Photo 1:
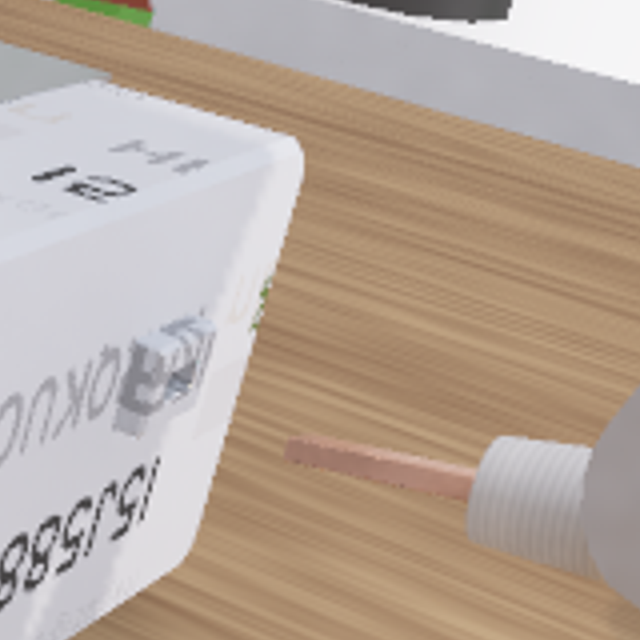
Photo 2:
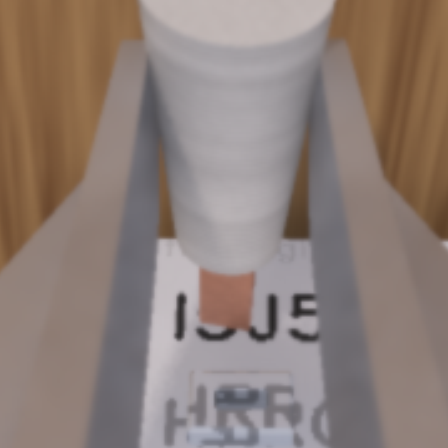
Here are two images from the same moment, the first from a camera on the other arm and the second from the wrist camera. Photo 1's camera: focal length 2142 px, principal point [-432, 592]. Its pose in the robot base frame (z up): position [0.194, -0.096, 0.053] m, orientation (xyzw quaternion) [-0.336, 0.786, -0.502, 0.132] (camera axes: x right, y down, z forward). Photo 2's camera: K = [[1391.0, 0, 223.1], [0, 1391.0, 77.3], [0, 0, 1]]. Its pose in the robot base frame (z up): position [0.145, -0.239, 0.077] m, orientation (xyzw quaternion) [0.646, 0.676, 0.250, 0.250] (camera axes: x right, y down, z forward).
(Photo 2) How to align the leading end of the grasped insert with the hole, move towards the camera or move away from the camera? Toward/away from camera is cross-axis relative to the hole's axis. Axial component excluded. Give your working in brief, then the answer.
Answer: Photo 2: tip at [226, 319], hole at [241, 399]
Photo 1: tip at [296, 446], hole at [181, 381]
Let g be the gap along the axis, d the offset away from photo 2's camera, and s the offset to the right in photo 2
s ≈ -1.3 mm
In photo 2 it looks 6.8 mm out along the axis: 0.58 g + 0.81 d + 0.01 s = 6.8
In photo 1 it looks 8.9 mm out along the axis: 0.95 g + 0.11 d - 0.29 s = 8.9
Solving: g = 8.7 mm, d = 2.2 mm
=> Towards
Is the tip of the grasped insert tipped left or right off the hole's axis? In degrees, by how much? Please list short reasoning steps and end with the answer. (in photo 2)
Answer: Tip at [226, 319]
30 mm back along its center line: [232, 102]
If it were straight, that would be at [223, 57]
The difference has a component of 8.5 px right
At about 13.95 px/mm, that's 8.5 / 13.95 = 0.6 mm
Its tail end leans asin(0.6 / 30) = 1° that way, so its tip points left
=> Left, 1°
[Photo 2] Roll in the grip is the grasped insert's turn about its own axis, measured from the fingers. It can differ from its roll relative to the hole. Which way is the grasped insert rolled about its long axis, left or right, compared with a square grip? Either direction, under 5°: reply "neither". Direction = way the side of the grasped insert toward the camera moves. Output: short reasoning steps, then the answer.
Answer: Across its tip, its midline runs from [201, 314] to [251, 323]
Square in the fingers, that would run from [200, 319] to [251, 319]
So it's rolled about 11° left
=> Left
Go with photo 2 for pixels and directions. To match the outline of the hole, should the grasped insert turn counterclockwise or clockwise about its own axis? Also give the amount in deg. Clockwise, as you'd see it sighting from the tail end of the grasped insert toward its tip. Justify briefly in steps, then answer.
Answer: Across its tip, its midline runs from [201, 314] to [251, 323]
Matched to the hole, that would run from [200, 318] to [251, 319]
So it's rolled about 10° clockwise
=> Counterclockwise, 10°
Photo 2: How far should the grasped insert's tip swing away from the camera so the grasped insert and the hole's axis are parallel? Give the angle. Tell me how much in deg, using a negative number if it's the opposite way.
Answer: -9
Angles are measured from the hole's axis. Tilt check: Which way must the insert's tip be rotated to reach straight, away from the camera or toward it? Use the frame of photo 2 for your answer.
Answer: The tip must be rotated 9° toward the camera.
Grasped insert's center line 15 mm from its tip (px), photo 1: [519, 496]
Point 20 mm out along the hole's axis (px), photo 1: [460, 482]
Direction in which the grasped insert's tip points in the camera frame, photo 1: [-0.77, -0.25, 0.59]
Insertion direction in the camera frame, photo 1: [-0.77, -0.38, 0.51]
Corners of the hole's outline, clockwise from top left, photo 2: [214, 389], [267, 389], [267, 408], [214, 408]
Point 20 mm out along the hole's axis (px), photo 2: [241, 250]
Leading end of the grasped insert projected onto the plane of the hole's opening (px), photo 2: [226, 379]
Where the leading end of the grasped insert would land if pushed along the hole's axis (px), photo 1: [181, 404]
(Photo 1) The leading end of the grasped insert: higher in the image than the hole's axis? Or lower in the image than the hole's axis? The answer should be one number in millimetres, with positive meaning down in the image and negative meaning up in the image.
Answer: 1.5
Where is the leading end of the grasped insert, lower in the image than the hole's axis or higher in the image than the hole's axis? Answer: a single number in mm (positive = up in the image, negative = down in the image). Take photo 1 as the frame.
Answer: -1.5
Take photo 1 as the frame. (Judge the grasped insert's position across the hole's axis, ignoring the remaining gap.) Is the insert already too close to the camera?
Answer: No
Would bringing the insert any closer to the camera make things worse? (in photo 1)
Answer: No
